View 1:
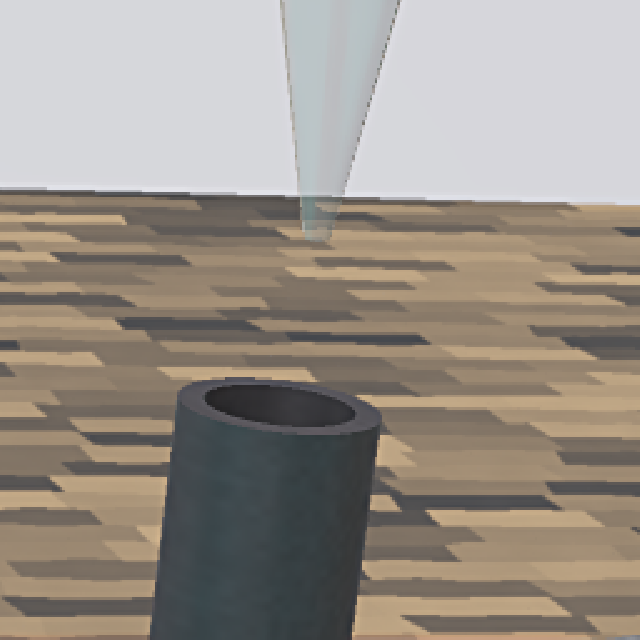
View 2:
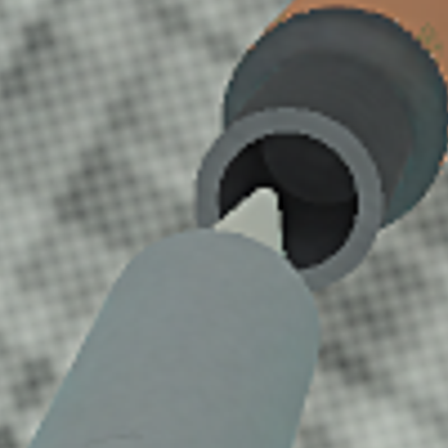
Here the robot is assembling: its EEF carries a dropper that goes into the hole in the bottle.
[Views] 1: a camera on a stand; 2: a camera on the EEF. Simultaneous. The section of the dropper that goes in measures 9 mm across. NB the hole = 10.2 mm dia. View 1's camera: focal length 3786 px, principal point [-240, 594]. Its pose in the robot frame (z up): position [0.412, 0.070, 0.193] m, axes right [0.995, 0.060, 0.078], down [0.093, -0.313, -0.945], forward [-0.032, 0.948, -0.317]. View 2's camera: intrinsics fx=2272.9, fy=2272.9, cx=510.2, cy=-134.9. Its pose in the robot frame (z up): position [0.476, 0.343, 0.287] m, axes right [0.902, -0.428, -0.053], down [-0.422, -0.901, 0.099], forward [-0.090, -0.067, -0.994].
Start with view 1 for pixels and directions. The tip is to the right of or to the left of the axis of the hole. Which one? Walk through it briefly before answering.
Tip at [317, 237], hole at [279, 405]
Gap along the axis ≈ 11.1 mm
Pushed straight in, it lands at [296, 397]
Its miss has a component of 15.7 px to the right
Scale that way ≈ 14.96 px/mm
Offset = 15.7 / 14.96 = 1.0 mm
So: Right

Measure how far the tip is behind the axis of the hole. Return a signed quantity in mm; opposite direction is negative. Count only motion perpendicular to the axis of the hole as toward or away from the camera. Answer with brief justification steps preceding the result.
View 1: tip at [317, 237], hole at [279, 405]
View 2: tip at [264, 201], hole at [288, 201]
Let g be the gap along the axis, d the offset away from view 1's camera, and s the offset to the right in view 1
s ≈ 1.0 mm
In view 1 it looks 11.4 mm out along the axis: 0.97 g + 0.26 d = 11.4
In view 2 it looks -1.4 mm across the axis (right is positive): -0.77 d + 0.63 s = -1.4
Solving: g = 11.0 mm, d = 2.6 mm
So: 2.6

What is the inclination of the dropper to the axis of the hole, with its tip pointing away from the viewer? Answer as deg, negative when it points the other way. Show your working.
Tip at [317, 237]
10 mm back along its center line: [330, 93]
If it were straight, that would be at [336, 89]
The difference has a component of 3.3 px toward the viewer
At about 2.7 px/mm, that's 3.3 / 2.7 = 1.2 mm
Its tail end leans asin(1.2 / 10) = 7° that way, so its tip points away from the viewer
So: 7
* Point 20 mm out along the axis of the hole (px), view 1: [316, 112]
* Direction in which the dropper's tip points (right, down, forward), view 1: [-0.03, 0.90, 0.43]
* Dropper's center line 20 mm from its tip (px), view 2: [214, 326]
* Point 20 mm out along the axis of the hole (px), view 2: [240, 279]
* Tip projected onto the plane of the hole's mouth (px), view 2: [289, 163]
